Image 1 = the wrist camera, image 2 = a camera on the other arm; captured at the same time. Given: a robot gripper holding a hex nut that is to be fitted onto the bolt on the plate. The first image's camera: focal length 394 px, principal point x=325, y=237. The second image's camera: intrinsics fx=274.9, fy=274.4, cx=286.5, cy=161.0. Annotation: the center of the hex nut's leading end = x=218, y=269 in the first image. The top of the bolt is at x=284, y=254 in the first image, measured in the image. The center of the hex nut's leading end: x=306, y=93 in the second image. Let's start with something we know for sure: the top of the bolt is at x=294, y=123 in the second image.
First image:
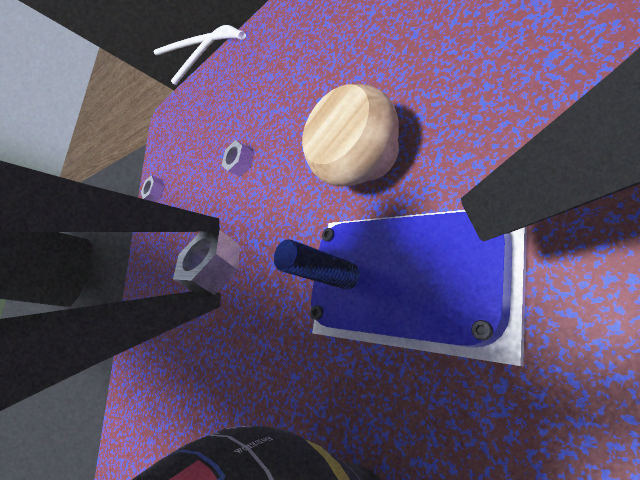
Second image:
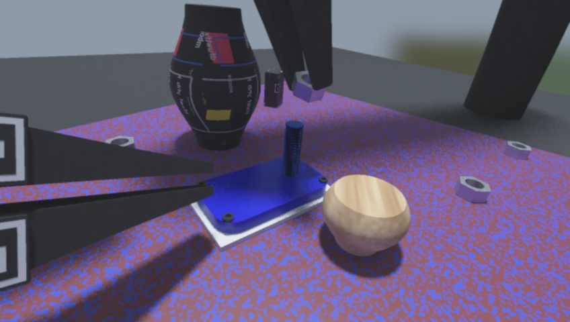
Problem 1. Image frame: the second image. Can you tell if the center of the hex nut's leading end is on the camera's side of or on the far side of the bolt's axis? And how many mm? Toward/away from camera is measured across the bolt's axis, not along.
16.5 mm to the far side
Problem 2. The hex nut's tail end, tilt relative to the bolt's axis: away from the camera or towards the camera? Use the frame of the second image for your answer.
Towards
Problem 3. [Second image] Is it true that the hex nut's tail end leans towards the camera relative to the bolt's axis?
Yes
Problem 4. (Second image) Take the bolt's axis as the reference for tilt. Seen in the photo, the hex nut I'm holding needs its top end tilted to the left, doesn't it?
Yes
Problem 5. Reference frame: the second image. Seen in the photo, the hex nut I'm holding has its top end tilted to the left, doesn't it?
No
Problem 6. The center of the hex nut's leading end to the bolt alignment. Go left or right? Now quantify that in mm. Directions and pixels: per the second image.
5.2 mm left
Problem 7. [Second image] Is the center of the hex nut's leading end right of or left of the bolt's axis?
Right
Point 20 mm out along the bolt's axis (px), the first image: x=238, y=239
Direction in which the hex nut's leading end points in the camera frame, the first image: [0.55, 0.55, 0.62]
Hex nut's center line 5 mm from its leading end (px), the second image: x=308, y=86
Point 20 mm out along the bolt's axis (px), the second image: x=298, y=92
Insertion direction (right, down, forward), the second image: [-0.08, 0.86, 0.50]
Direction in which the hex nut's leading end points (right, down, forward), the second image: [-0.24, 0.68, 0.69]
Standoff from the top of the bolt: 15.3 mm
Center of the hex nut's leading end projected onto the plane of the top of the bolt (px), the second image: x=303, y=115
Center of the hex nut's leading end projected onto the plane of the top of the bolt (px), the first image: x=253, y=278
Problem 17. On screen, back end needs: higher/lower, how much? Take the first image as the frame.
Lower, 18°
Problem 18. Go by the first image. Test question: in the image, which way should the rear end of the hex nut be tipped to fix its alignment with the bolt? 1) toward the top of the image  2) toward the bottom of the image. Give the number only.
2
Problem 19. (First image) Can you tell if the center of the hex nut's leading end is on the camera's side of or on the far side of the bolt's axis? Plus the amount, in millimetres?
13.1 mm to the far side
